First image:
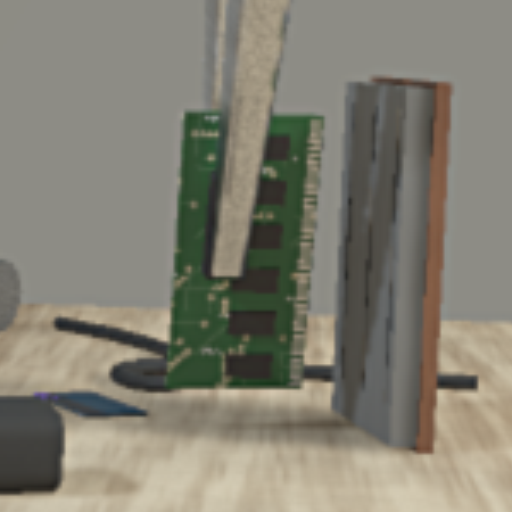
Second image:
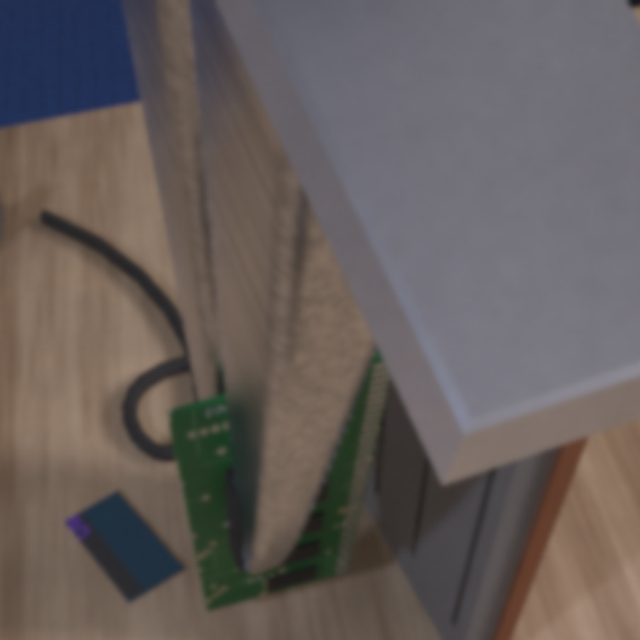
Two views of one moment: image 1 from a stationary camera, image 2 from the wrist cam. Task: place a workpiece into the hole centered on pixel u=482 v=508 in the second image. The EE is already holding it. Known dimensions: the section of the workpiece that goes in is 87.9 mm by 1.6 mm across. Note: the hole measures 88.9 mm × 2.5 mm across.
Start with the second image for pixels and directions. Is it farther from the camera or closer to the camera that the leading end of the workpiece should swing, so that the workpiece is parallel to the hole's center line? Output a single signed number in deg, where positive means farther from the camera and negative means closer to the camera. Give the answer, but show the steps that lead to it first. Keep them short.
If it were straight, the workpiece would be seen about 72° from end-on
It's seen about 75° from end-on
Its rear end leans 75 - 72 = 3° farther from the camera, so its leading end points closer to the camera
Answer: +3

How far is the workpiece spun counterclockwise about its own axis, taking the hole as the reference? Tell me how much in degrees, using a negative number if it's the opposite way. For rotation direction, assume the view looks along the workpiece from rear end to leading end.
-14

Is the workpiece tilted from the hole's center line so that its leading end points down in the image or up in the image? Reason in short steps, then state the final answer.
Leading end at [365, 486]
30 mm back along its center line: [240, 521]
If it were straight, that would be at [243, 527]
The difference has a component of 7.2 px up in the image
At about 4.46 px/mm, that's 7.2 / 4.46 = 1.6 mm
Its rear end leans asin(1.6 / 30) = 3° that way, so its leading end points down in the image
Answer: Down

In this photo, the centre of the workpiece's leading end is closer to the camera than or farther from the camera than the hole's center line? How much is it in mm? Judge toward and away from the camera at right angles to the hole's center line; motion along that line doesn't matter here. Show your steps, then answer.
The second image: leading end at [365, 486], hole at [482, 508]
The first image: leading end at [312, 255], hole at [392, 257]
Let g be the gap along the axis, d the offset away from the second image's camera, and s the offset downward in the second image
s ≈ -12.9 mm
In the second image it looks 23.4 mm out along the axis: 0.91 g + 0.42 d + 0.02 s = 23.4
In the first image it looks -0.1 mm across the axis (down is positive): 0.71 d + 0.71 s = -0.1
Solving: g = 20.1 mm, d = 12.8 mm
Answer: Farther, 12.8 mm
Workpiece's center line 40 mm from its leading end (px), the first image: [181, 252]
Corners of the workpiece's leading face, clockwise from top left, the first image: [323, 122], [324, 123], [301, 383], [301, 381]
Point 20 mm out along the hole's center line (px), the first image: [327, 255]
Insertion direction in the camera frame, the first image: [0.96, 0.02, 0.27]
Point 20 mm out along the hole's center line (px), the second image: [398, 537]
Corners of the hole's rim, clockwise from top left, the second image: [525, 323], [533, 331], [455, 626], [451, 618]
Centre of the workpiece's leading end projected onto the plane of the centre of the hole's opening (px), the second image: [445, 459]
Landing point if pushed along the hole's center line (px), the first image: [375, 256]
